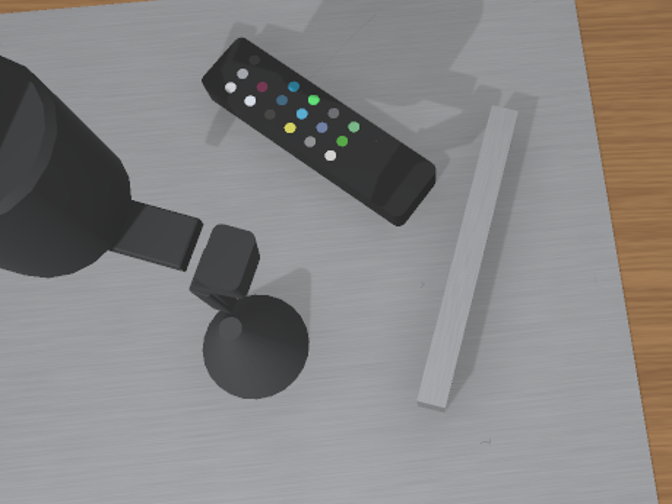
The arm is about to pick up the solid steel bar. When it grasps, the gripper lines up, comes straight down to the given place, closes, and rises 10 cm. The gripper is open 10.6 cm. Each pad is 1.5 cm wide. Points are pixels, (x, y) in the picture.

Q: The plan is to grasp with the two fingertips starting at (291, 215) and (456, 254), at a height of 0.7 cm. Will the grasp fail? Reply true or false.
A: true
